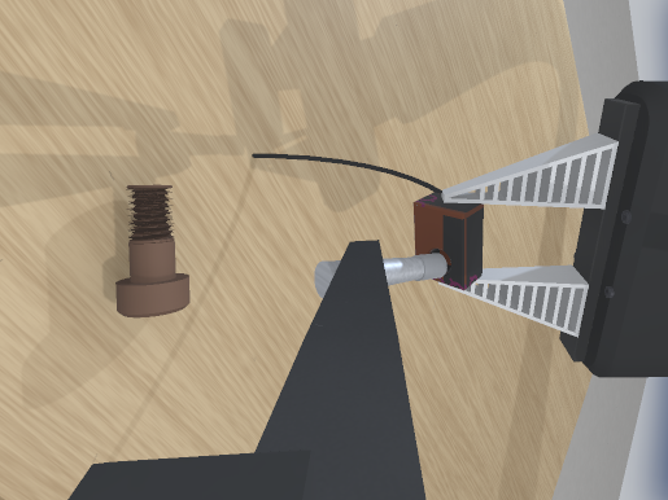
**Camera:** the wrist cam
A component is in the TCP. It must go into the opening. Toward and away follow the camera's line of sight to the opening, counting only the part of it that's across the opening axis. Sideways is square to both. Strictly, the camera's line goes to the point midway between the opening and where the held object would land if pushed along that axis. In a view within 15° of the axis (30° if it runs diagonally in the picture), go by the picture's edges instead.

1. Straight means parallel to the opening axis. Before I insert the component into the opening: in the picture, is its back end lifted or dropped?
Lifted
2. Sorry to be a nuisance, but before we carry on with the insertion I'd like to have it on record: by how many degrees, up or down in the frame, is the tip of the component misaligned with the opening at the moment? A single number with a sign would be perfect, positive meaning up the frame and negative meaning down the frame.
-20°
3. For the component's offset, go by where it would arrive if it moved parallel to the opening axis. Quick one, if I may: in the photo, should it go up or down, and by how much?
Up, 1.1 mm
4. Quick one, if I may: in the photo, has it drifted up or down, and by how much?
Down, 1.1 mm
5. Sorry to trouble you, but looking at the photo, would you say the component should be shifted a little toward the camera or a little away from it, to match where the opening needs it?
away
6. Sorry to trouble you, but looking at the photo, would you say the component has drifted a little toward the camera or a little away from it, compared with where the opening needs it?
toward
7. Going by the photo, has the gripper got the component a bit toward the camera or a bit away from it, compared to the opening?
A bit toward the camera, 1.1 mm.
